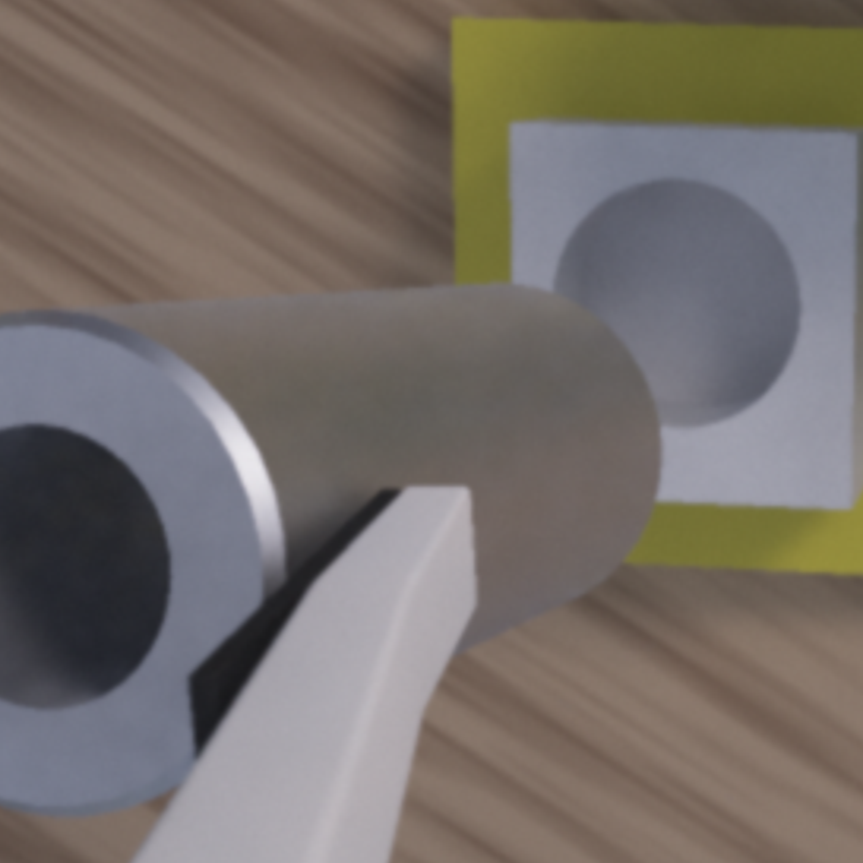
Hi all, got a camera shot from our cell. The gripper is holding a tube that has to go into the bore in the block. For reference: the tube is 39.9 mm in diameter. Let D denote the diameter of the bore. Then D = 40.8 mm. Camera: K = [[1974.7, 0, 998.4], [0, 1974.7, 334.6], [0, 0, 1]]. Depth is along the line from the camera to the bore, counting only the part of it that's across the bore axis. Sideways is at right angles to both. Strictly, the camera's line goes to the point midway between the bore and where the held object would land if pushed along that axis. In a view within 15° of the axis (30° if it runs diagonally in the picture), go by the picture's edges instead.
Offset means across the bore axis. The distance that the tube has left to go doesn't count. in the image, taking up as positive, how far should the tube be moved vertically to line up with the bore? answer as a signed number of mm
+5 mm
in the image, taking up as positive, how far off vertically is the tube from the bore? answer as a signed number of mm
-5 mm
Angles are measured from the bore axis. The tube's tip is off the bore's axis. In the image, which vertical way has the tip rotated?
Down
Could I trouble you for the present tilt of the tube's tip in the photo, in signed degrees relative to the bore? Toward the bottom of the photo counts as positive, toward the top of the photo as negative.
+8°
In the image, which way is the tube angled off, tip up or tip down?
Tip down
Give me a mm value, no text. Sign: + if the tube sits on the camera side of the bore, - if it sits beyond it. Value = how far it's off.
-4
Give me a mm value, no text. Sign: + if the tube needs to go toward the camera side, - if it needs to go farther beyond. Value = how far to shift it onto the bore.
4
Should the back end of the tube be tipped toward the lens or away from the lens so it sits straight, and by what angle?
Toward the lens, 2°
